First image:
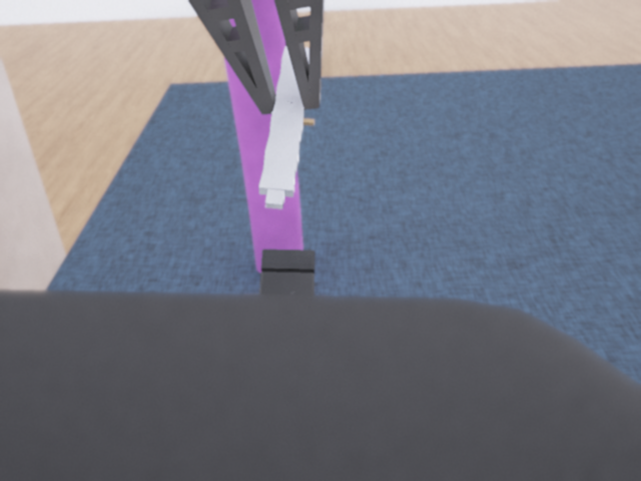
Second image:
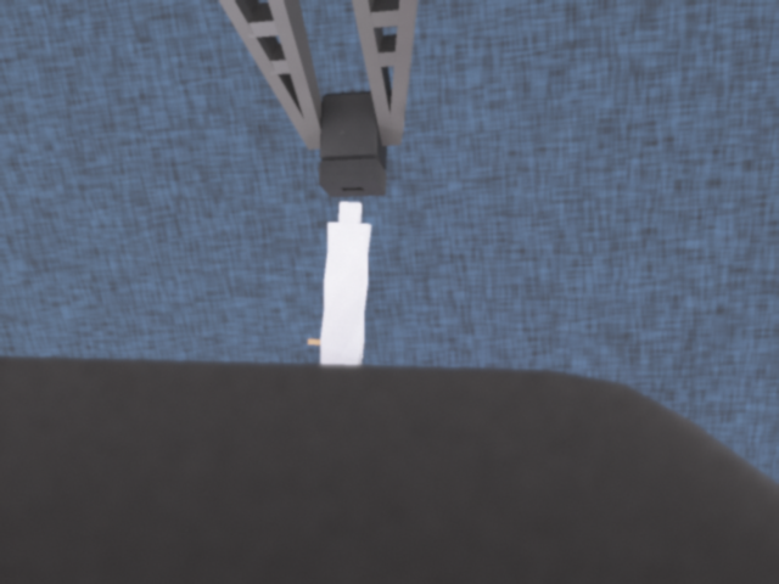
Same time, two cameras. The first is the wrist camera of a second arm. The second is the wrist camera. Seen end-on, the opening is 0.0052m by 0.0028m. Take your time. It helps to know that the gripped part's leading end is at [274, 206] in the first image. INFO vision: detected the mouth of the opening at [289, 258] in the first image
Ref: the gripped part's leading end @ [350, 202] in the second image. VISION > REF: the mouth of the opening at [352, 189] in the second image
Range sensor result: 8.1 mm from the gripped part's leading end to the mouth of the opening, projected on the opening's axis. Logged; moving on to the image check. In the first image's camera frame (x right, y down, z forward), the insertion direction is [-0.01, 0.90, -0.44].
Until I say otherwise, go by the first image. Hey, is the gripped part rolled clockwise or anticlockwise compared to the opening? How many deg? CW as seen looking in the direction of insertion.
Hard to tell from this view: probably between 15 deg clockwise and 13 deg anticlockwise. I'd look again from closer, or from another side.
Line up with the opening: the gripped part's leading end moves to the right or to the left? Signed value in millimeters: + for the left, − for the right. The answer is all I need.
-5
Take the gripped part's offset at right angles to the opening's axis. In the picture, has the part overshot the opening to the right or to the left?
It has overshot to the left.
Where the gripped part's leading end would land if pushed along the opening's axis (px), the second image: [351, 168]
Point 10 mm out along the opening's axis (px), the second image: [351, 228]
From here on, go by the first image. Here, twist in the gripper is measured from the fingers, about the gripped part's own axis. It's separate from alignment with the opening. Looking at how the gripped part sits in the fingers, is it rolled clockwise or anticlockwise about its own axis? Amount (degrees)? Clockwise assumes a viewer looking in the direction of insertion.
Hard to tell from this view: probably between 8 deg anticlockwise and 36 deg anticlockwise. A closer look or another angle would help.
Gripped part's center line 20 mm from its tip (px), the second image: [345, 289]
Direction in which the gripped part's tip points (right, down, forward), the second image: [0.06, -1.00, 0.00]
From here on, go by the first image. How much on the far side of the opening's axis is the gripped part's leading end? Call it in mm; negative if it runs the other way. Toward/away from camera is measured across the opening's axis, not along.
-16
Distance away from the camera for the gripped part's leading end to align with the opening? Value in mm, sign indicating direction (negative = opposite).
16
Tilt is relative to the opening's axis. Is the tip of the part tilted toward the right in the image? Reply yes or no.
no
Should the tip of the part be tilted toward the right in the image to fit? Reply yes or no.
yes
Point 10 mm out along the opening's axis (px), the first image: [290, 228]
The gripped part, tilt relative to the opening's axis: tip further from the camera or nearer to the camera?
Nearer
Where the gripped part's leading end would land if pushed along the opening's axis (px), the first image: [272, 232]
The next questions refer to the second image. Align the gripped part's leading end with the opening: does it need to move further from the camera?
Yes
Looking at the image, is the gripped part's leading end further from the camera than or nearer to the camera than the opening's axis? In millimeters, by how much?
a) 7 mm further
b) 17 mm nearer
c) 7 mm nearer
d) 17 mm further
b
